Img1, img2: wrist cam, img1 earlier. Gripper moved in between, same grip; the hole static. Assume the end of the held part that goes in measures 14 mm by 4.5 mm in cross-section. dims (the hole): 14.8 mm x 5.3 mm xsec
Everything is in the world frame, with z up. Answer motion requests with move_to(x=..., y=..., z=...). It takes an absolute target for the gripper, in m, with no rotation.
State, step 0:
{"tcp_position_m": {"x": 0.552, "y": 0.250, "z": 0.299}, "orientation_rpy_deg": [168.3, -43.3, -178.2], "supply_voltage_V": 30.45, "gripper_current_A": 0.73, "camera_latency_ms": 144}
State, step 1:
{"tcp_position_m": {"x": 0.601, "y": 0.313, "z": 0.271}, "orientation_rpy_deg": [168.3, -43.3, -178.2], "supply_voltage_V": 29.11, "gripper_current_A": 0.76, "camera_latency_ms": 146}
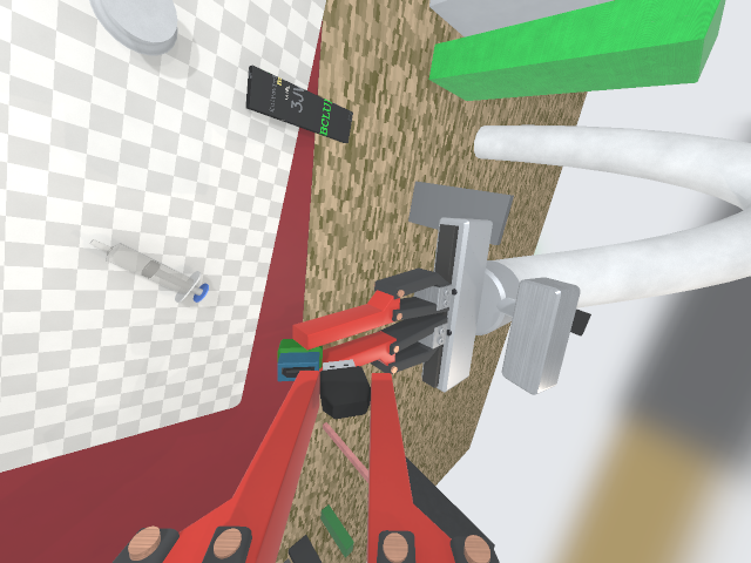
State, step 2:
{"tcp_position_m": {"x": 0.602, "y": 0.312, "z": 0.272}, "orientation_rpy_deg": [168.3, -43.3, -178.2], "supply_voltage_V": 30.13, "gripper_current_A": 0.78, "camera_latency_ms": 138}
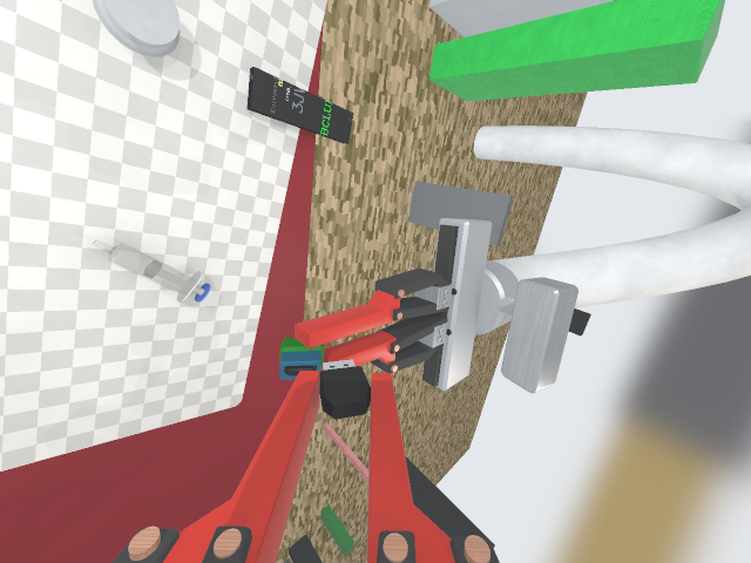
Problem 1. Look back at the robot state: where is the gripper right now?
{"x": 0.602, "y": 0.312, "z": 0.272}
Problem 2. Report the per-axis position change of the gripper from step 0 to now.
{"x": 0.050, "y": 0.062, "z": -0.027}
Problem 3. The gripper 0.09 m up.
move_to(x=0.602, y=0.312, z=0.362)
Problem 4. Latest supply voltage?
30.13 V
